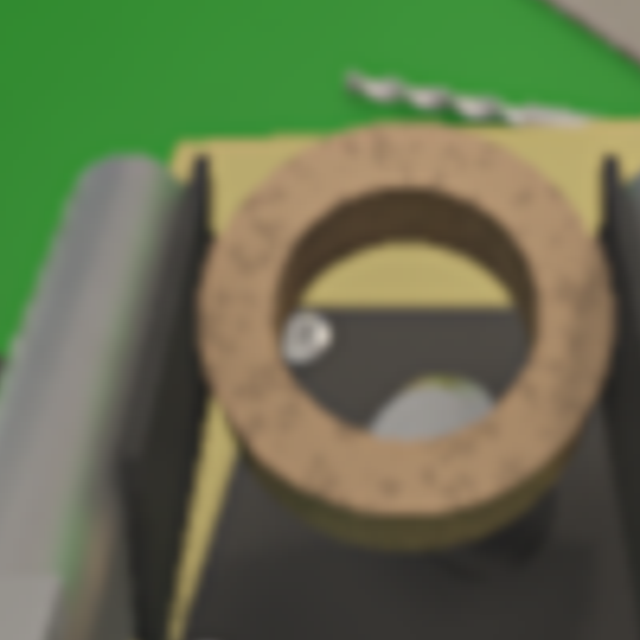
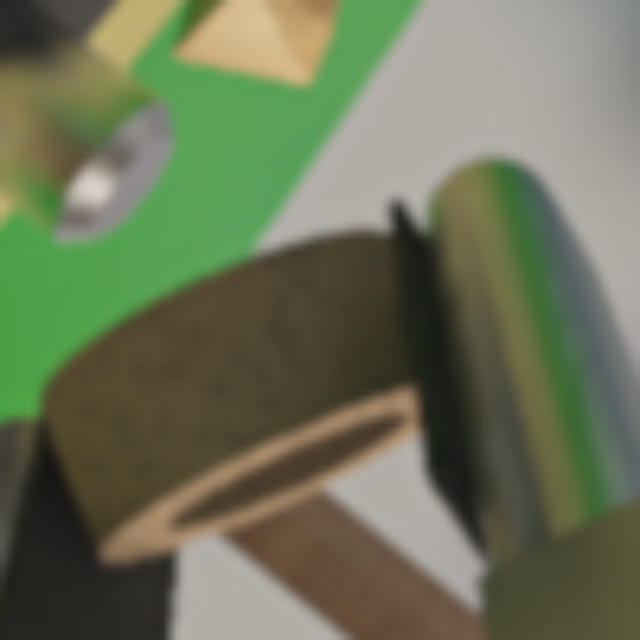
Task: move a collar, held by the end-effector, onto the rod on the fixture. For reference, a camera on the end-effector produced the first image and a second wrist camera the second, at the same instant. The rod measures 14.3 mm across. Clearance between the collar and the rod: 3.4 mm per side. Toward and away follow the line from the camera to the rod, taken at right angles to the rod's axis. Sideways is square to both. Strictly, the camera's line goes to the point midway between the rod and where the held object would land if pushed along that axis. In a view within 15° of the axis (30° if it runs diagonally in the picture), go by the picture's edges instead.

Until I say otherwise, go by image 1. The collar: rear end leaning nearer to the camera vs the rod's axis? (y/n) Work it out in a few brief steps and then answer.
Leading end at [406, 361]
10 mm back along its center line: [406, 321]
If it were straight, that would be at [355, 304]
The difference has a component of 39.2 px nearer to the camera
At about 9.59 px/mm, that's 39.2 / 9.59 = 4.1 mm
Its rear end leans asin(4.1 / 10) = 24° that way, so its leading end points further from the camera
Answer: Yes

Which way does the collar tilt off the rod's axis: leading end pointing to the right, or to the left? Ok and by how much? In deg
Left, 12°

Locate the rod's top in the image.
[420, 438]

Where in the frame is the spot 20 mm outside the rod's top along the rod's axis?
[321, 335]

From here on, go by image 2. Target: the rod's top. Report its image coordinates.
[132, 187]

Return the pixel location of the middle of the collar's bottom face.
[222, 324]

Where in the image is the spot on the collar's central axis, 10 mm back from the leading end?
[273, 435]

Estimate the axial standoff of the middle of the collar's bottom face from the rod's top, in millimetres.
12.6 mm

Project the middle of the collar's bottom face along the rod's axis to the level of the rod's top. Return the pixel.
[103, 229]

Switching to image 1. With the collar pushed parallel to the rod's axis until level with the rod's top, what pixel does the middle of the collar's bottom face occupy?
[464, 425]
